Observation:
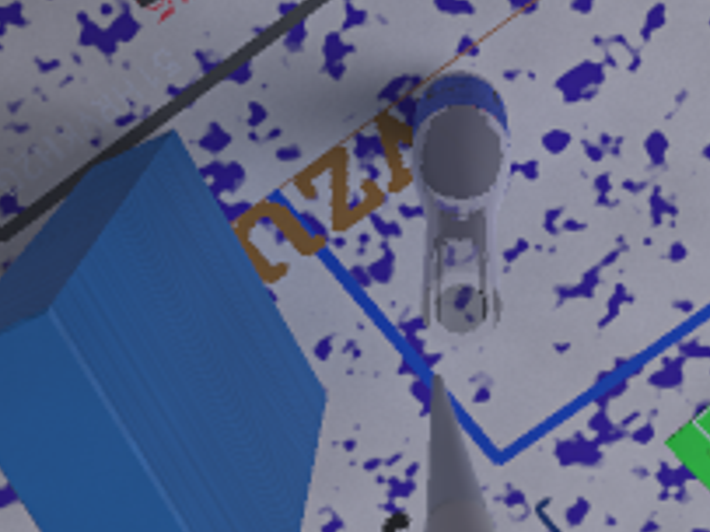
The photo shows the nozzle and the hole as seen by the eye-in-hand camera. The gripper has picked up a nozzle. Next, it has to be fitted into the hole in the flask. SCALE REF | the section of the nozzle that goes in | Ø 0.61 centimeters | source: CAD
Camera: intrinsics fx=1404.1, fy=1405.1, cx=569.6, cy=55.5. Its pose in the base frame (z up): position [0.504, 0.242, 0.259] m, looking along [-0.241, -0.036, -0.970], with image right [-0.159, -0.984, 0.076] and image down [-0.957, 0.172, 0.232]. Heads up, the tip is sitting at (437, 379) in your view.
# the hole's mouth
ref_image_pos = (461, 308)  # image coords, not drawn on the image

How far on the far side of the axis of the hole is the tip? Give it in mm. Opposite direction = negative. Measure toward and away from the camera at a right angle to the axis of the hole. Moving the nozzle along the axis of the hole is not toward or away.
-5.4
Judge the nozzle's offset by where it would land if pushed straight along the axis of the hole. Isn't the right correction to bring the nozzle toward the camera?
No
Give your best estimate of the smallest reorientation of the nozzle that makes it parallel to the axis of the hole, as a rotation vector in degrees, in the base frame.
[-5, 1, 0]
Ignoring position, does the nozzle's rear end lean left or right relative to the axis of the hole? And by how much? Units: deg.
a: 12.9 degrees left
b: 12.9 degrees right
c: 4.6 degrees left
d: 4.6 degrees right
d
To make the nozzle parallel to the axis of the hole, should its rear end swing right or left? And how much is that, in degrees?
Left, 4.6 degrees
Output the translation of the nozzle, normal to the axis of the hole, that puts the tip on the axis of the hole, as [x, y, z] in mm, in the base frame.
[-5.9, -1.7, 0.0]
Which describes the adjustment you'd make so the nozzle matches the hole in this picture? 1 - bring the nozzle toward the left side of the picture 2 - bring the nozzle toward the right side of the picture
2
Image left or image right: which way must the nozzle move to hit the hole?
Image right
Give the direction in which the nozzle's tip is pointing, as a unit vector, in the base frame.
[0.01, 0.08, -1.00]
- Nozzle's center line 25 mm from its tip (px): (454, 495)
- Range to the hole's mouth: 19.5 cm
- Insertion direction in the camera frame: [-0.08, -0.23, 0.97]
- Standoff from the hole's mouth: 32.0 mm
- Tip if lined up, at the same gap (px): (461, 422)
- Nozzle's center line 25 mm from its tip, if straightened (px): (433, 497)
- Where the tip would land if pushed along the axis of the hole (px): (441, 271)
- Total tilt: 4.6 degrees
